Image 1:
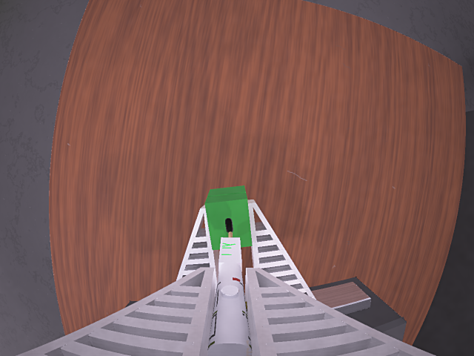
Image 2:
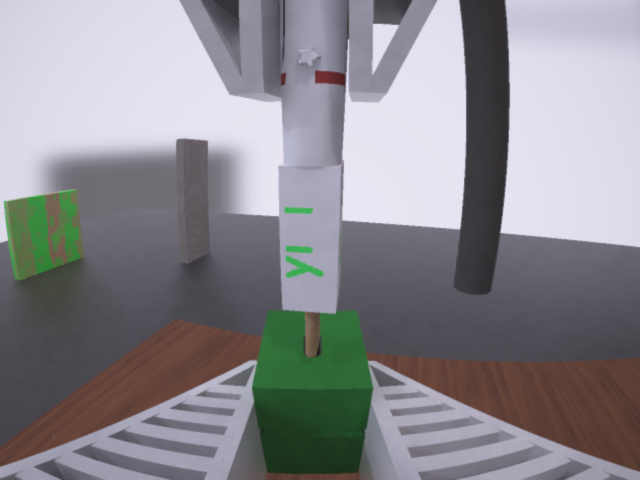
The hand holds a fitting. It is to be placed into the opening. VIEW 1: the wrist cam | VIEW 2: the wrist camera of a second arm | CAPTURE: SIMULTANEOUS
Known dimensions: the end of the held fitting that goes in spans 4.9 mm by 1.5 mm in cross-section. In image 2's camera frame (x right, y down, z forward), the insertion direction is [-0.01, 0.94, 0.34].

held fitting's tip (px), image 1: (230, 237)
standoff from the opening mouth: 2.6 mm
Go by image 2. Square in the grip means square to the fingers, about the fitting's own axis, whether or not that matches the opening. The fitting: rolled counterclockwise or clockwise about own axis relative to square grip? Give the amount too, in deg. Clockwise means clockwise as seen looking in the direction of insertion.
0 deg
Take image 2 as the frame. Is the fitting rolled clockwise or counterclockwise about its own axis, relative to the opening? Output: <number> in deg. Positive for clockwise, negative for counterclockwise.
7
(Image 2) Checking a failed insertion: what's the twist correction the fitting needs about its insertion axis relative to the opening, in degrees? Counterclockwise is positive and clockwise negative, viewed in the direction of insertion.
7°
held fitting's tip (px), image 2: (312, 346)
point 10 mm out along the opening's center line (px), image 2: (312, 285)
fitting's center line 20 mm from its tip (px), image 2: (313, 200)
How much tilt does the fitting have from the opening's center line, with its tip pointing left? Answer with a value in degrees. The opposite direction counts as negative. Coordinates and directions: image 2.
0
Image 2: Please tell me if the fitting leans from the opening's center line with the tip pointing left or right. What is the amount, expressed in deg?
0 deg
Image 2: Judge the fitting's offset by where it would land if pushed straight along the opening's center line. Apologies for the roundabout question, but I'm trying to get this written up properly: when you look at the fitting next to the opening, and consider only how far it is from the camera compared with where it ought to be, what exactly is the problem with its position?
It's too close to the camera
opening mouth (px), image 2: (312, 344)
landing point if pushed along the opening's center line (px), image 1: (230, 234)
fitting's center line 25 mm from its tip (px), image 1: (230, 275)
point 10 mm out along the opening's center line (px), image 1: (228, 236)
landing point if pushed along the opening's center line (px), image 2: (312, 360)
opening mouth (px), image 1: (229, 225)
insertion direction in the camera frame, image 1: [-0.02, -0.18, 0.98]
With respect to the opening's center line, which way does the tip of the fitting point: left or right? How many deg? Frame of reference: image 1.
0 deg
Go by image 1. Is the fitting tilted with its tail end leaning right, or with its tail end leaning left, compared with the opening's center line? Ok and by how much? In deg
0 deg
